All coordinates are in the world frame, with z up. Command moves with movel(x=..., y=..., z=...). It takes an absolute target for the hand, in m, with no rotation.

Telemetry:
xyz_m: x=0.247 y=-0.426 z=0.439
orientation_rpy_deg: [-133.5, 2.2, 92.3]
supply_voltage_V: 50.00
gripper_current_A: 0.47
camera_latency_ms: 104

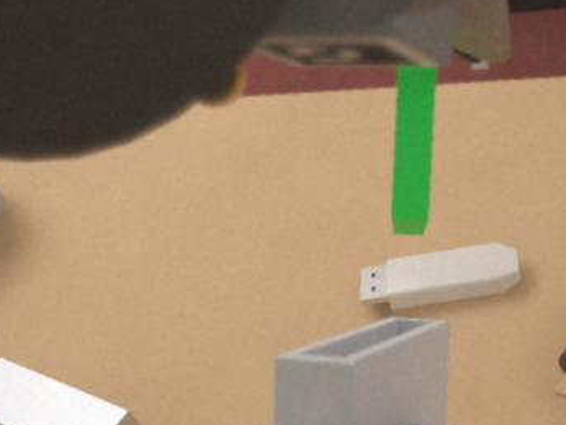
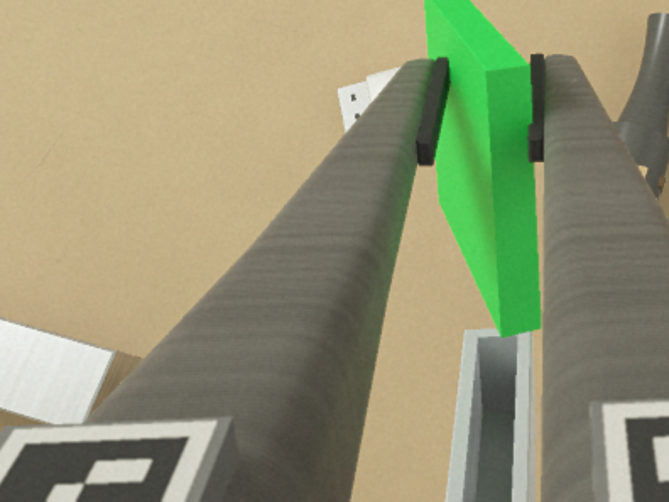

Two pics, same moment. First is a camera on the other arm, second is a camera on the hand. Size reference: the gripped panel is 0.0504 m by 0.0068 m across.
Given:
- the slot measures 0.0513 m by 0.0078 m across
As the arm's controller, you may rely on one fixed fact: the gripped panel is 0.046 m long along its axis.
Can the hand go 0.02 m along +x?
movel(x=0.267, y=-0.426, z=0.439)
